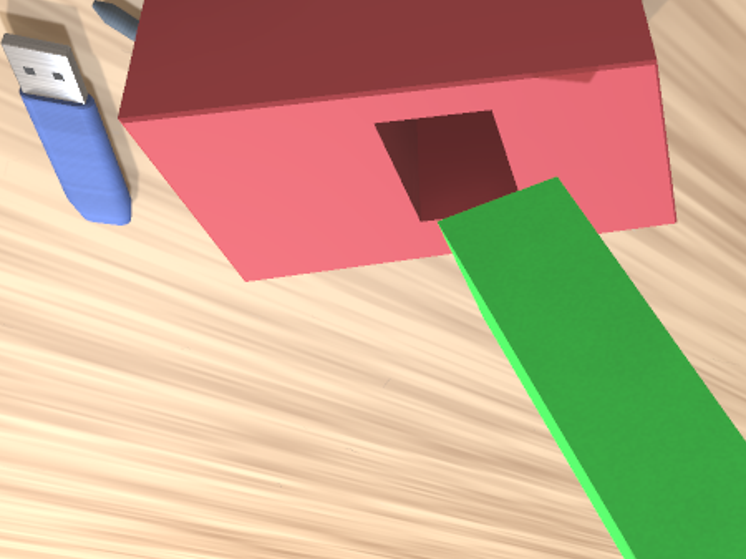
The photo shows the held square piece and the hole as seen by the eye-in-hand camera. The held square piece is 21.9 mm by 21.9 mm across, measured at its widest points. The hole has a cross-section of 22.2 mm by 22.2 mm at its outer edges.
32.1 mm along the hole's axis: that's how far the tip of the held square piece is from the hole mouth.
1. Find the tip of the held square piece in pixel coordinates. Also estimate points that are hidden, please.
[515, 246]
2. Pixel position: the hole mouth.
[454, 168]
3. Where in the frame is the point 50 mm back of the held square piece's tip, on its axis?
[637, 437]
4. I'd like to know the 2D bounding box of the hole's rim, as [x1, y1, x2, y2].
[373, 109, 524, 221]
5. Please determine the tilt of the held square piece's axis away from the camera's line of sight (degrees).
40 degrees
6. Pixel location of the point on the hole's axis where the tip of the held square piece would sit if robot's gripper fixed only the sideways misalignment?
[461, 280]
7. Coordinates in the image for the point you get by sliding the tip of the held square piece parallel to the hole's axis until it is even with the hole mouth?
[503, 135]
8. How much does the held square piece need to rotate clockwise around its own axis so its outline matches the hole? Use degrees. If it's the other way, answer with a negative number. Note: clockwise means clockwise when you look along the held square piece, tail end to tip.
+1
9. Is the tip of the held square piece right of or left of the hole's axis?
Right
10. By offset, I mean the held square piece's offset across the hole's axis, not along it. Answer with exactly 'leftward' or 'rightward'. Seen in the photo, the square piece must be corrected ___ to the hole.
leftward
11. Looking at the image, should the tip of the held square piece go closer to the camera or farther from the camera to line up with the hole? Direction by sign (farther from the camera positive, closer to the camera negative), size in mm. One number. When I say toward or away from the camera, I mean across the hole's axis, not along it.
+8.4
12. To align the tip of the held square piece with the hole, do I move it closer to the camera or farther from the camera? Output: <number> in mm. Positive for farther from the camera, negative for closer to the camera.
+8.4
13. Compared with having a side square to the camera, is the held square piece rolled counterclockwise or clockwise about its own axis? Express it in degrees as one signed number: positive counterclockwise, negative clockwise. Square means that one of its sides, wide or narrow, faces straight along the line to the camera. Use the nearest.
-10
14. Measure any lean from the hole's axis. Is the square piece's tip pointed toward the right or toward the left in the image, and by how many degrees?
Toward the left, 18°
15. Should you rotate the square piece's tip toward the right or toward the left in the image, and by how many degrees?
Toward the right, 18°
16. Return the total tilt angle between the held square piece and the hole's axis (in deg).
18 degrees
